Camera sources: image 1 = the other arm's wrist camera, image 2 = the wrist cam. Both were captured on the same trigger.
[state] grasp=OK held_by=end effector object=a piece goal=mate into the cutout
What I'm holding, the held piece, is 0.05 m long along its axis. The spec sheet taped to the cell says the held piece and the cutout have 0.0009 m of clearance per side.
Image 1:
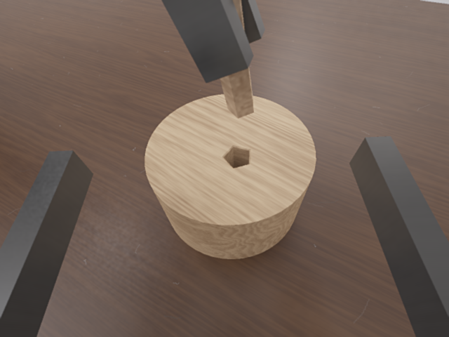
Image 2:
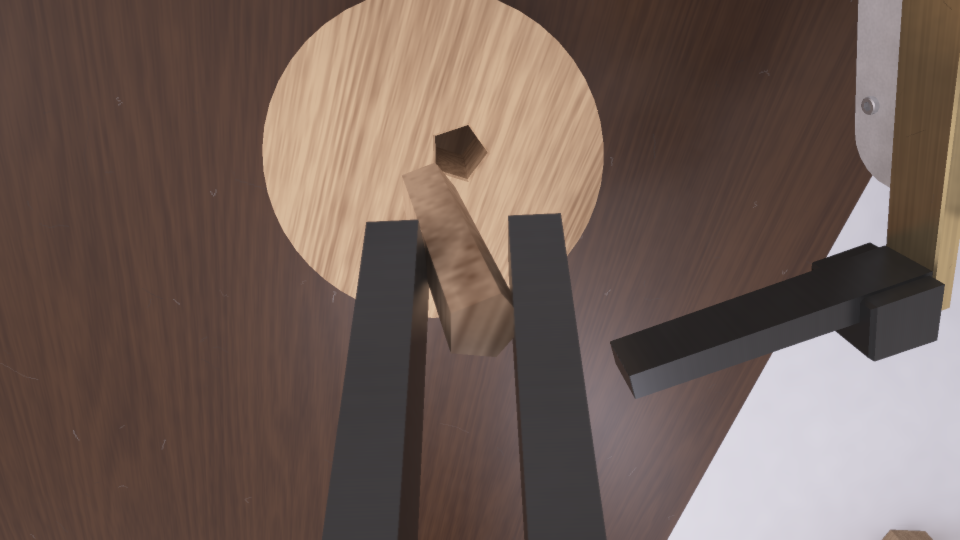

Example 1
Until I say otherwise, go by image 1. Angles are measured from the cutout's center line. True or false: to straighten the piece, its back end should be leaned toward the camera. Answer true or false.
false
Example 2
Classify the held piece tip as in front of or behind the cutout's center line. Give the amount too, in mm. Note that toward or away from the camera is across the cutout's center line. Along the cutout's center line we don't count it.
8.9 mm behind
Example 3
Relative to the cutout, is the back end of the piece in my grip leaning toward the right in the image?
No
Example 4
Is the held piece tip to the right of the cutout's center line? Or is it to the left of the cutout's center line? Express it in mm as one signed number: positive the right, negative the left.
+1.9
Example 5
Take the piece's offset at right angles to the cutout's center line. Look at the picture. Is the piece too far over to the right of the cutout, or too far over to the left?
right
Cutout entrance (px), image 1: (237, 156)
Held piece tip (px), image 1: (242, 107)
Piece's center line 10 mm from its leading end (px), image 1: (239, 91)
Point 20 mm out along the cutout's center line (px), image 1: (237, 129)
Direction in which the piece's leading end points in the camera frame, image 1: [0.19, 0.48, 0.86]
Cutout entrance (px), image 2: (459, 153)
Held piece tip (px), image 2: (426, 189)
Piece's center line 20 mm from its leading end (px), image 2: (444, 232)
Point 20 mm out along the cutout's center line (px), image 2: (464, 177)
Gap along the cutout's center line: 25.7 mm
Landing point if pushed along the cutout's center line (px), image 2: (425, 156)
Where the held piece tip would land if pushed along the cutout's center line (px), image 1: (241, 144)
